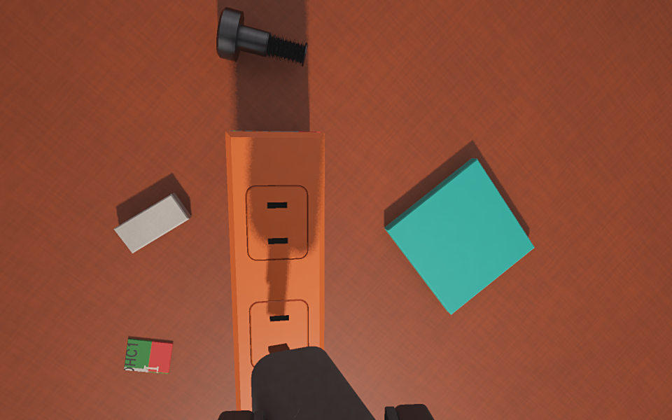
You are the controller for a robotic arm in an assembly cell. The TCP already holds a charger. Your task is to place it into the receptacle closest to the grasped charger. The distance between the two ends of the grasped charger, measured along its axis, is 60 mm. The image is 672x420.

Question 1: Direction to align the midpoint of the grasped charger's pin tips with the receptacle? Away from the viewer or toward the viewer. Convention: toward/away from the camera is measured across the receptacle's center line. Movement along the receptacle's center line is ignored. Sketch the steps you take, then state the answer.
Tip at (277, 364), receptacle at (279, 334)
Gap along the axis ≈ 11.3 mm
Pushed straight in, it lands at (277, 346)
Its miss has a component of 12.1 px away from the viewer
Scale that way ≈ 2.53 px/mm
Offset = 12.1 / 2.53 = 4.8 mm
Answer: Toward

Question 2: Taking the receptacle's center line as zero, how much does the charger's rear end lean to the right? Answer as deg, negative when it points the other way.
12

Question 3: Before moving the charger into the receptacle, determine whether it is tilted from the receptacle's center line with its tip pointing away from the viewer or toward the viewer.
Away

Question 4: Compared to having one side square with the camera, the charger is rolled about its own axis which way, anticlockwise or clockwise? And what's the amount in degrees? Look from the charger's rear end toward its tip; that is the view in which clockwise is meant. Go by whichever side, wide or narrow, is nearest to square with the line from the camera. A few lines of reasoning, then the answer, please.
Across its tip, its midline runs from (268, 365) to (286, 362)
Square to the camera, that would run from (268, 368) to (286, 359)
So it's rolled about 20° clockwise
Answer: 20° clockwise

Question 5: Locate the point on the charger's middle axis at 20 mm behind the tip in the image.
(292, 397)

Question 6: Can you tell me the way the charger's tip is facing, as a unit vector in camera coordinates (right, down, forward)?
[-0.36, -0.10, 0.93]

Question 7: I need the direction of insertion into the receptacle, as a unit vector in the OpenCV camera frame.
[-0.15, -0.16, 0.98]

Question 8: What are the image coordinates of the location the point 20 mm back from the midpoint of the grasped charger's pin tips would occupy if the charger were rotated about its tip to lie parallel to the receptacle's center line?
(277, 403)
